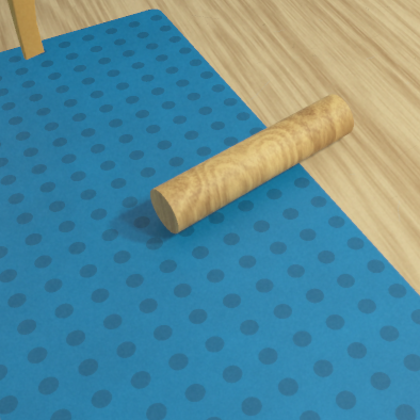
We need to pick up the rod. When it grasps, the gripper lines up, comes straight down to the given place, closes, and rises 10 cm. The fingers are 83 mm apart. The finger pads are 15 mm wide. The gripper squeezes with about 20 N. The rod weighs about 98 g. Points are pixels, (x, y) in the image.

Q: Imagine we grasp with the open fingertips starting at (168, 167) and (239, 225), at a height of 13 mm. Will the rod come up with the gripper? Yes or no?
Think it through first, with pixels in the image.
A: Way in: clear.
The fingers overlap it by 22 mm from their tips.
Width at the pads: 35 mm
Once gripped, the pads press on it head-on.
Weight: about 98 g
Center of mass: (257, 159), 52 mm horizontally from the middle of where it's gripped
The pads can hold that.
Answer: Yes
